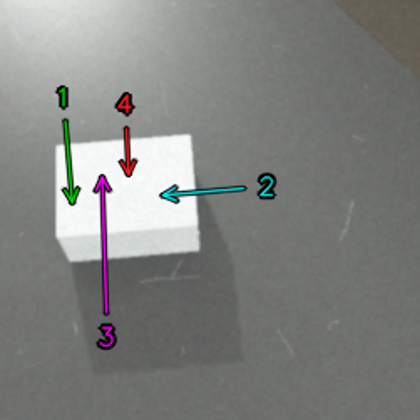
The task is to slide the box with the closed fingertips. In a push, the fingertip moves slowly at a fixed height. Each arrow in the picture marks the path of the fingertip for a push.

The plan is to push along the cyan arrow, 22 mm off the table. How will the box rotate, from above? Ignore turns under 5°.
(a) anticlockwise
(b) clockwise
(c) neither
c
